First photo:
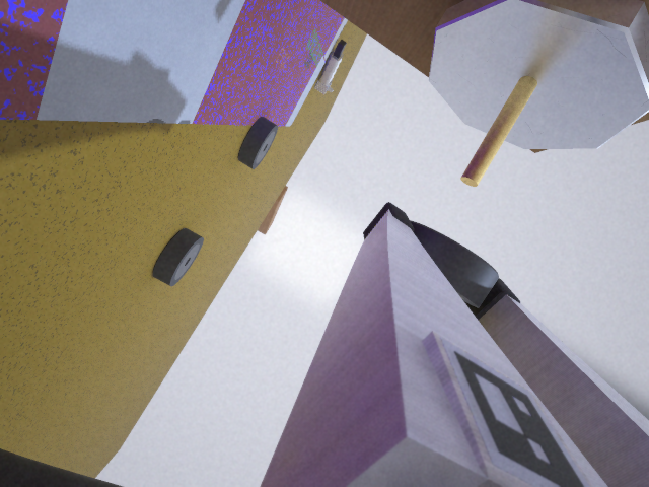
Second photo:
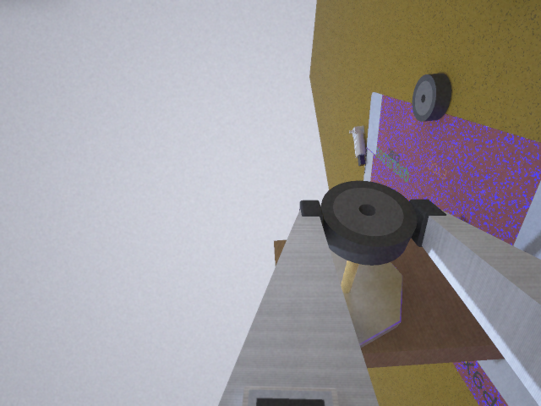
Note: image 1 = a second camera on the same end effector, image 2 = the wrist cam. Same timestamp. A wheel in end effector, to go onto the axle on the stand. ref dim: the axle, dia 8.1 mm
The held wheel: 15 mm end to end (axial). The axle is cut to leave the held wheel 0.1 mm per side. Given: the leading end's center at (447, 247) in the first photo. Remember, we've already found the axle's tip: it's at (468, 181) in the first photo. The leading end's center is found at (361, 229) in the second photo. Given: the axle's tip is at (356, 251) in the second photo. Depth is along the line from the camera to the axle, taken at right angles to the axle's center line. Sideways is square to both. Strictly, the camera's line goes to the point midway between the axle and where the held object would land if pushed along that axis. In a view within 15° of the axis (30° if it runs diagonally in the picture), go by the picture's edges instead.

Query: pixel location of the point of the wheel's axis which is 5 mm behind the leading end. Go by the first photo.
(441, 257)

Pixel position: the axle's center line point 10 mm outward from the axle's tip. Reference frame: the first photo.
(457, 200)

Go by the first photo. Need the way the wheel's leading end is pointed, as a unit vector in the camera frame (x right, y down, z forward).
[0.54, -0.84, -0.04]

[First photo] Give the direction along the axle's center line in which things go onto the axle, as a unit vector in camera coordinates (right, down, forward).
[0.51, -0.86, 0.00]

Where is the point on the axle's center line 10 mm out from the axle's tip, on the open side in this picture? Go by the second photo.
(359, 242)

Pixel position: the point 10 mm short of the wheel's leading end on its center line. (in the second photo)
(365, 217)

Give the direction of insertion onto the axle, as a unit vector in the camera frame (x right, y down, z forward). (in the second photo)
[0.06, 0.68, 0.73]

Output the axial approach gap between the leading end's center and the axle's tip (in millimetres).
31.9

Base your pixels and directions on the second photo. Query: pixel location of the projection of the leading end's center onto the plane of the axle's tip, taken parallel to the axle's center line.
(352, 260)

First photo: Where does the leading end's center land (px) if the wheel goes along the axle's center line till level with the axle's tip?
(485, 184)

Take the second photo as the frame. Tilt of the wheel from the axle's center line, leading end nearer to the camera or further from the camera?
Nearer

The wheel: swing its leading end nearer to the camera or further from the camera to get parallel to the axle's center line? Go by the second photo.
Further

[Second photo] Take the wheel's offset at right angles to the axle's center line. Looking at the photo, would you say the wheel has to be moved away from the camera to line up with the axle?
Yes

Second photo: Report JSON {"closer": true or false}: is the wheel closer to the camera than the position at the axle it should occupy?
{"closer": true}

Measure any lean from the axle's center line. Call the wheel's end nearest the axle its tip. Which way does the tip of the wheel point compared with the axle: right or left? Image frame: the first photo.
Right
